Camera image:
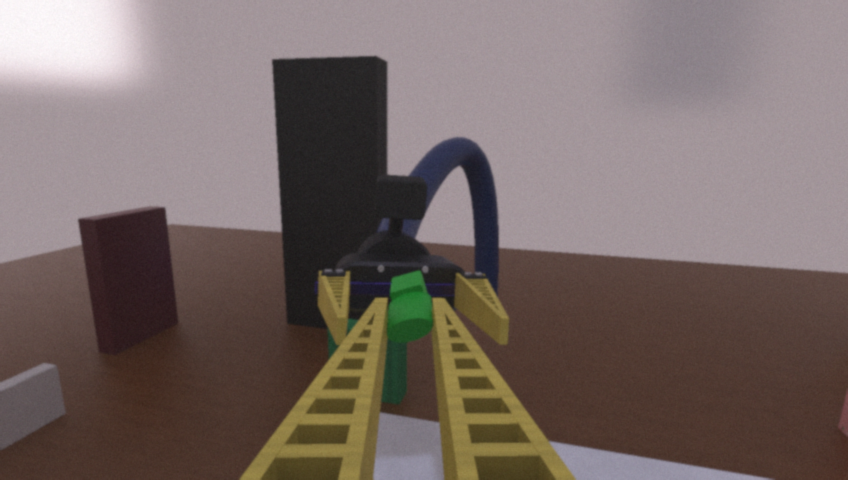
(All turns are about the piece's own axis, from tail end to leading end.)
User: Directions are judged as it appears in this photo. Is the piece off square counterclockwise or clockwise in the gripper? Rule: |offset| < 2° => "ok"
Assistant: counterclockwise
